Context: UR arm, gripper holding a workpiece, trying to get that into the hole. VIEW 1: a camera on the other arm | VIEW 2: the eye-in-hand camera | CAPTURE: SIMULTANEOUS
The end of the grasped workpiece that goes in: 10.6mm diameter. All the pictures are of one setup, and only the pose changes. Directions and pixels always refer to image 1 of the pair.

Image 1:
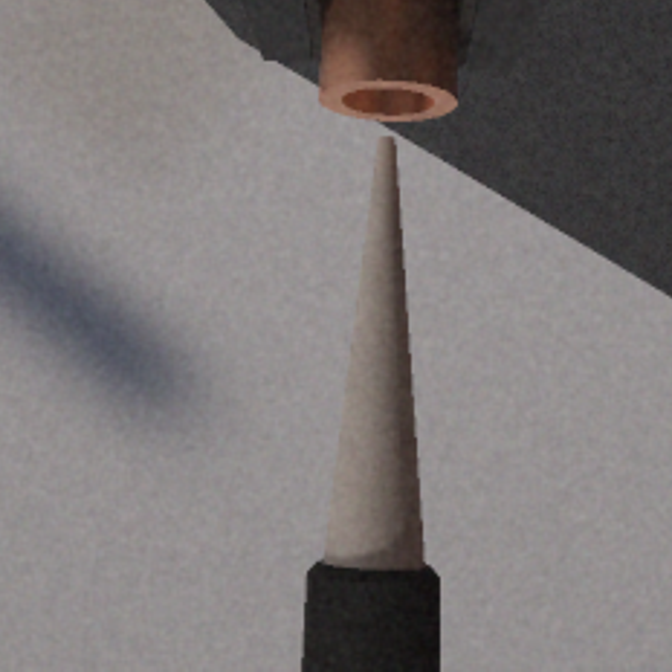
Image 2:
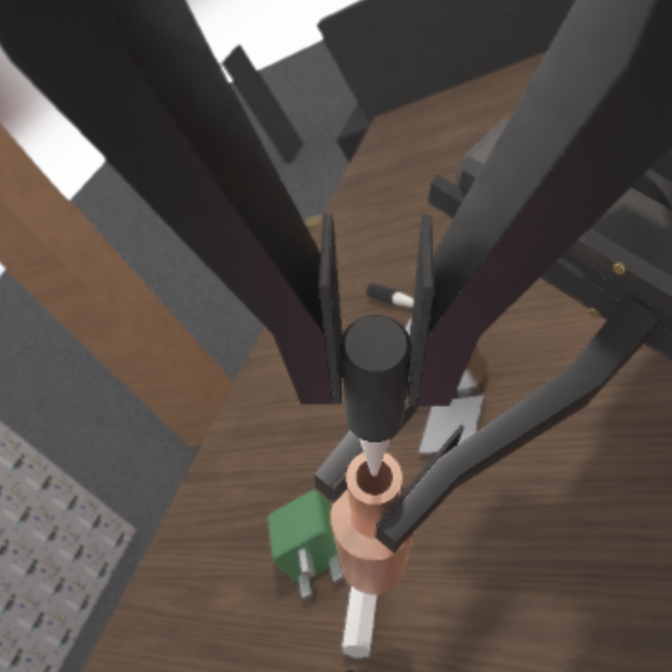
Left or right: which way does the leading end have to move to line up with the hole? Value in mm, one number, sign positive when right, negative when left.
0.0
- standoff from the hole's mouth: 4.5 mm

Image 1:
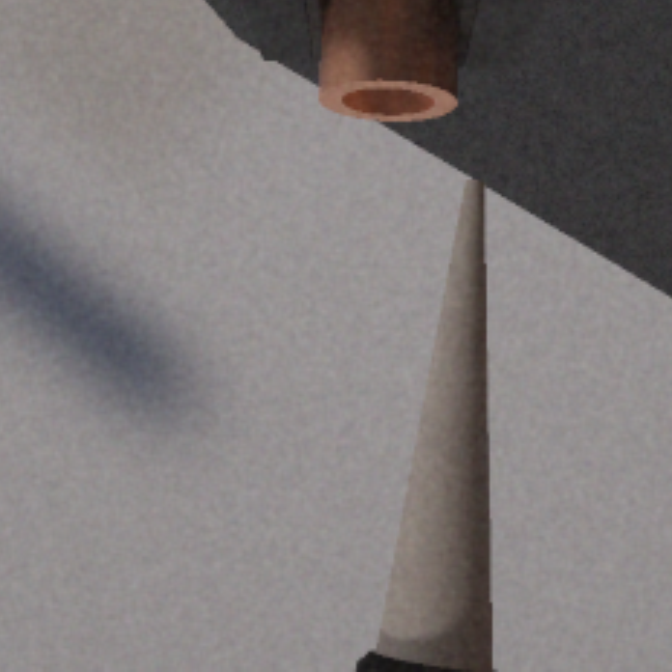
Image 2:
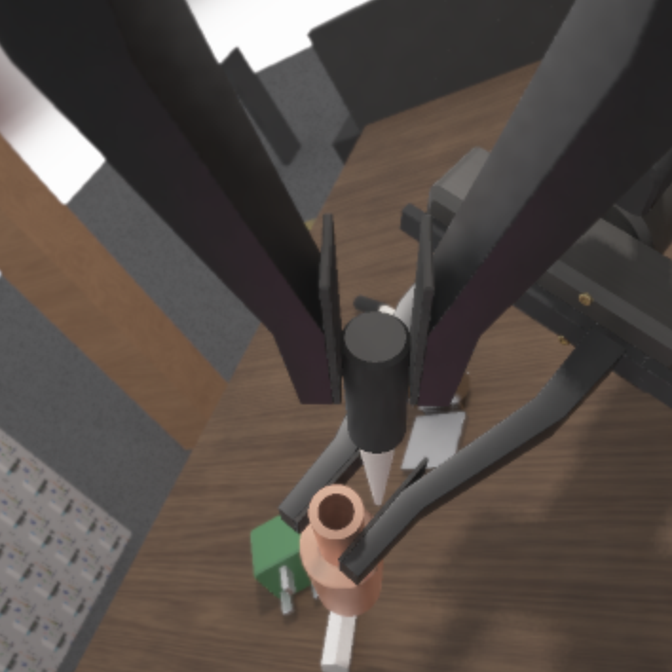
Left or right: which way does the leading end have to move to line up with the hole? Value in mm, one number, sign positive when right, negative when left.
-10.1
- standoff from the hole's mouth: 11.3 mm
